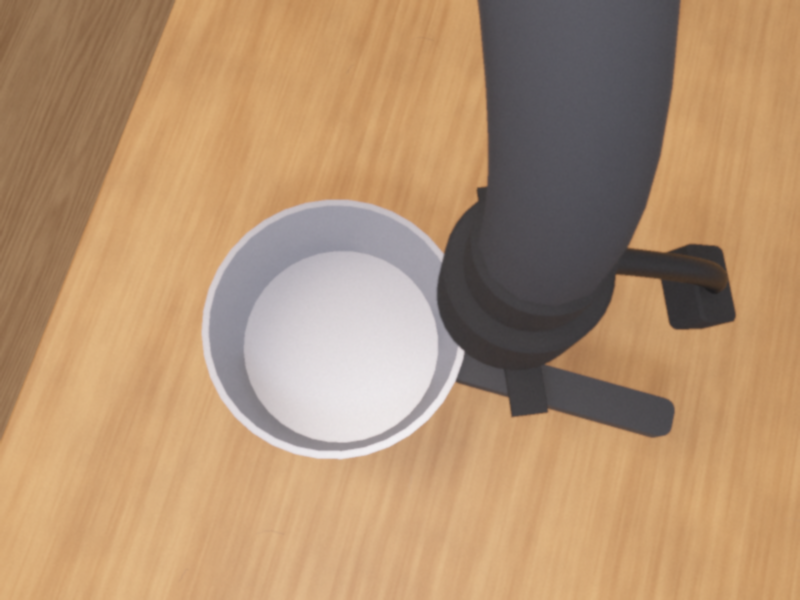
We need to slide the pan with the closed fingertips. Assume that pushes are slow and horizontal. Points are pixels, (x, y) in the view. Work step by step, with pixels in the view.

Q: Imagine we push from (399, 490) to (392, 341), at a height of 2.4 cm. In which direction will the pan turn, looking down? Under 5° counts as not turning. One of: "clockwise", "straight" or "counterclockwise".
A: Center of mass: (350, 340)
Looking along the push, its line passes 2.6 cm right of the center of mass.
Pushing on the right turns it counterclockwise.
Answer: counterclockwise
